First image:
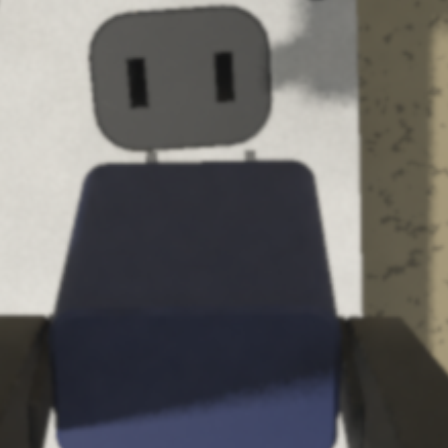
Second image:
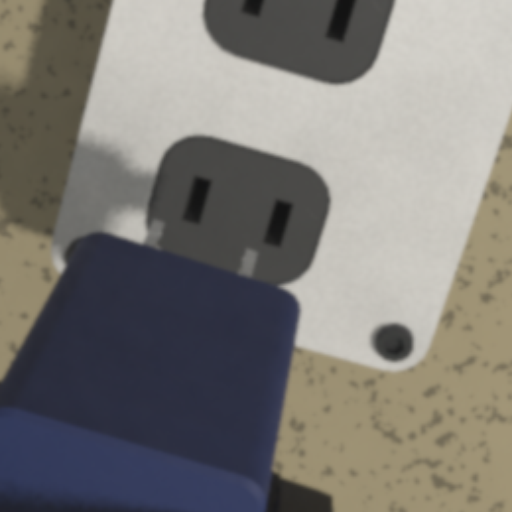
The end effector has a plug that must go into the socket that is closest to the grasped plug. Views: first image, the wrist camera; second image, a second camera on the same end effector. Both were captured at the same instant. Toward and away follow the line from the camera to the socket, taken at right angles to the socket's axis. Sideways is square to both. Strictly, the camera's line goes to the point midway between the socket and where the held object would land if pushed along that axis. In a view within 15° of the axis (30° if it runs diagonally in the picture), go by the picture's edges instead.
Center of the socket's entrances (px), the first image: [180, 80]
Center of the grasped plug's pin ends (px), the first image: [201, 172]
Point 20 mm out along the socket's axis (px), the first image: [179, 124]
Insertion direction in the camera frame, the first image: [0.03, -0.44, 0.90]
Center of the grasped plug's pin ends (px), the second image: [199, 255]
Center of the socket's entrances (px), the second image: [237, 211]
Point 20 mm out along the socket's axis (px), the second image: [217, 269]
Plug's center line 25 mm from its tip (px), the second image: [166, 347]
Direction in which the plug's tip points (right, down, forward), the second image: [-0.03, -0.30, 0.95]
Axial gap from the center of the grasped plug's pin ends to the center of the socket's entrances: 26.5 mm
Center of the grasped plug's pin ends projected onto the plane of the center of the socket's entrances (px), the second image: [228, 180]
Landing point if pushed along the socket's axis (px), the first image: [200, 109]
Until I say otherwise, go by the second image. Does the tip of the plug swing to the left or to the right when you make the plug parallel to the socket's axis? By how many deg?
1 degree right
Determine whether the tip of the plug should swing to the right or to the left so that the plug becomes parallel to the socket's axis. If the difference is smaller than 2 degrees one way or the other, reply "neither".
neither
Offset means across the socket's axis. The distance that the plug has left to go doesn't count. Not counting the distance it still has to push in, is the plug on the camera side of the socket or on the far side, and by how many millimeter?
On the camera side, 4.4 mm.
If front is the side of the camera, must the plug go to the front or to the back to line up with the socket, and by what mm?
To the back, 4.4 mm.
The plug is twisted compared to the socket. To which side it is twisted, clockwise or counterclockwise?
Clockwise
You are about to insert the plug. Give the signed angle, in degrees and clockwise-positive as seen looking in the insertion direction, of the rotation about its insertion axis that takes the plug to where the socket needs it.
-3°
